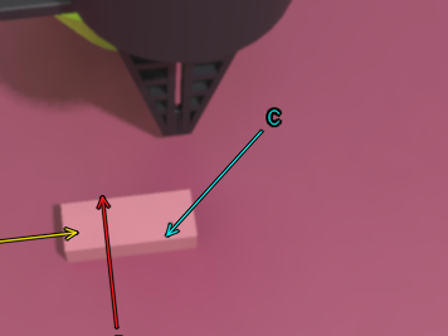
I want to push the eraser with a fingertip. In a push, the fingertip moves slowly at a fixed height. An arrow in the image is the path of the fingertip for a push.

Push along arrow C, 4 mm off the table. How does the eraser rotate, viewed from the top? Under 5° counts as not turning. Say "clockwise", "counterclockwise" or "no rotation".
clockwise
